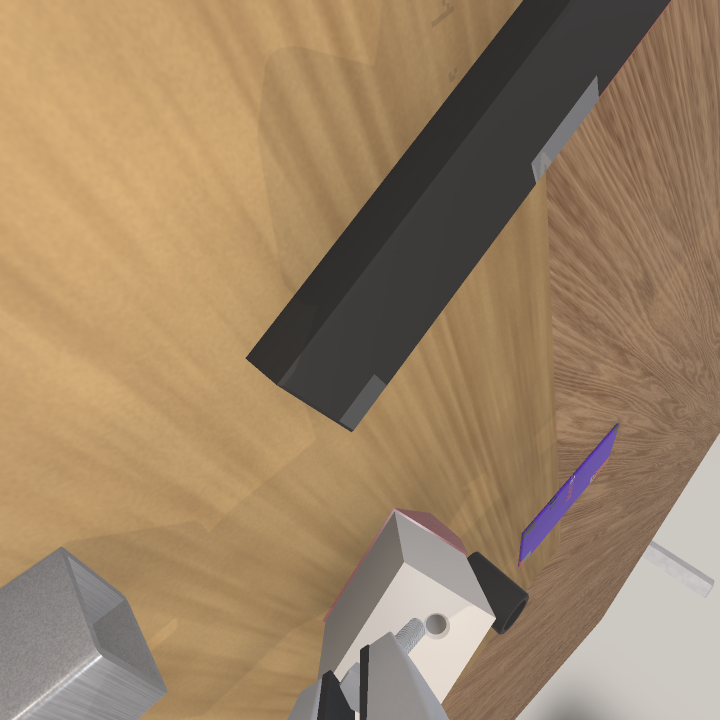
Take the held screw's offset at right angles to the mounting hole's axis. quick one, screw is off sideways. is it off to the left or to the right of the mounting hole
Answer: to the left

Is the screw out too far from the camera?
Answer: No

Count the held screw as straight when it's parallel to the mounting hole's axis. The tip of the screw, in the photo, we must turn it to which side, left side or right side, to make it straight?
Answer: left

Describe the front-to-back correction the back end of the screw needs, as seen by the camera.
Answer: Leaning away from the camera
